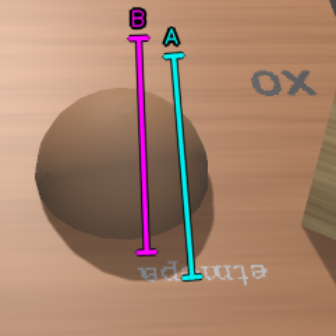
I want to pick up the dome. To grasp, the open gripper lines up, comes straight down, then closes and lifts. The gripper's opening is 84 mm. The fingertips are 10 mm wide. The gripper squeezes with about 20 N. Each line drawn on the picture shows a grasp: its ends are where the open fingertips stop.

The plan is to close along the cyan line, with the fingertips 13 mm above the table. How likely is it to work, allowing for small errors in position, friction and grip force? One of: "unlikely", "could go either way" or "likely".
unlikely
